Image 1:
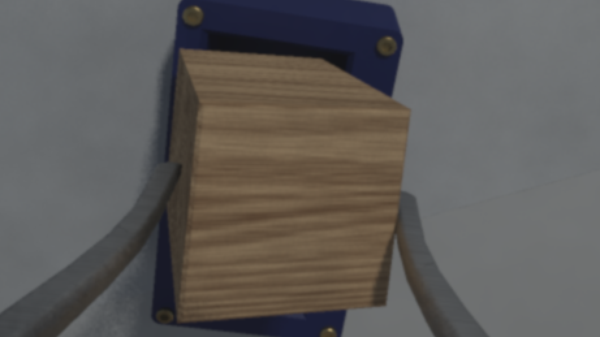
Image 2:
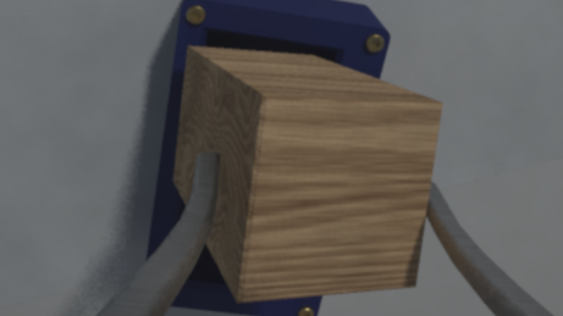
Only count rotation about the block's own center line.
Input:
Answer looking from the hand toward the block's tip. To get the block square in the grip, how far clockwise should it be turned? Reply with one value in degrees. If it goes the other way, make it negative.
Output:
1.9
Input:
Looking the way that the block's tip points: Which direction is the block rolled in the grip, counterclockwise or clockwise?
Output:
Counterclockwise
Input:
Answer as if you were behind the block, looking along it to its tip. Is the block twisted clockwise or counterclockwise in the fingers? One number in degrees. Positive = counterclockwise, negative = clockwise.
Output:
1.9
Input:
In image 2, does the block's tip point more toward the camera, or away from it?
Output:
Away
